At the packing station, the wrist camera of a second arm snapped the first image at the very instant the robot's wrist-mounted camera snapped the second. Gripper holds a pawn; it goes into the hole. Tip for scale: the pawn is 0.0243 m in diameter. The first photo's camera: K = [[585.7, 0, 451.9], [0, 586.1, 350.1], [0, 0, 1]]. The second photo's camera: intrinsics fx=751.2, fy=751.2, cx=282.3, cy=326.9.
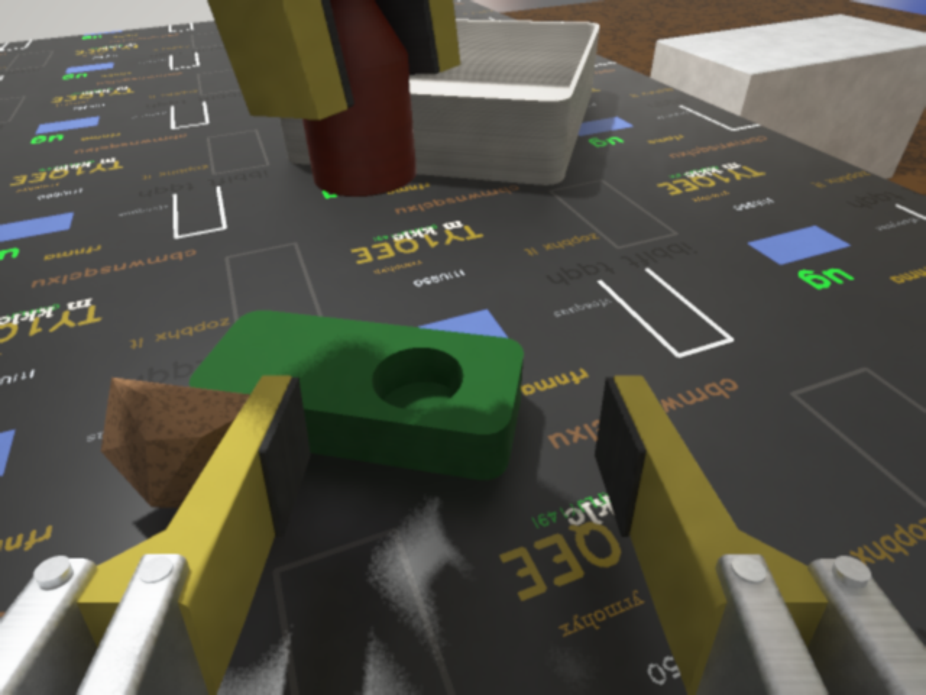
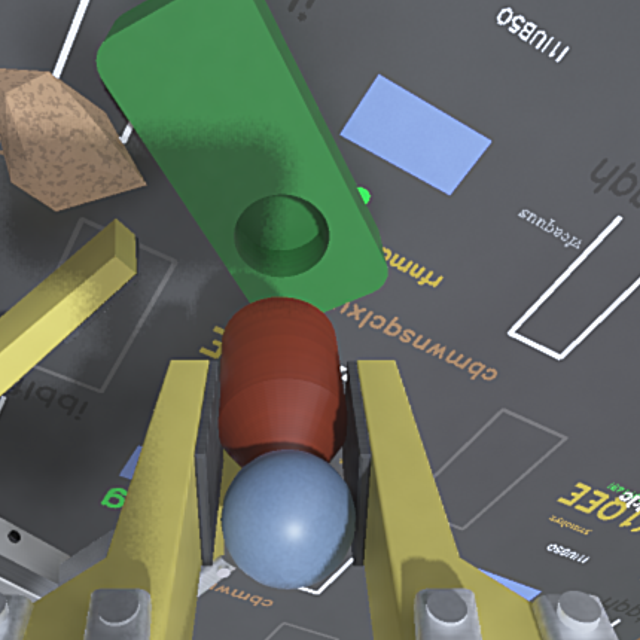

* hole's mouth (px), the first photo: (417, 376)
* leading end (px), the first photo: (365, 177)
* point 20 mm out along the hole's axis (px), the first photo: (412, 322)
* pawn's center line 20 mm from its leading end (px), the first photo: (354, 87)
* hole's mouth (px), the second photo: (281, 237)
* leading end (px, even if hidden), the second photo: (278, 343)
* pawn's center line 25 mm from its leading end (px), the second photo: (283, 425)
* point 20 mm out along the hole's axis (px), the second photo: (282, 277)
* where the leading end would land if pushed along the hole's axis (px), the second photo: (277, 206)
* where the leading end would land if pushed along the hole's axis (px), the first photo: (391, 365)
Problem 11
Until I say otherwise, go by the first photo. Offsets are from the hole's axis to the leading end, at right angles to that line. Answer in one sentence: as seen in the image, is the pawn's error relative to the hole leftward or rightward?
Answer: Its error is leftward.
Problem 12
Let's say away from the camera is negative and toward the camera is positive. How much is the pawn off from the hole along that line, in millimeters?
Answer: -7 mm
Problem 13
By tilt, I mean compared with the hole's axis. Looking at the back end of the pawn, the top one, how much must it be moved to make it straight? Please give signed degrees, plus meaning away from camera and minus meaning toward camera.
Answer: -2°
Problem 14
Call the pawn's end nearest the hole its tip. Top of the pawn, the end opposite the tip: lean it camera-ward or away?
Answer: Camera-ward
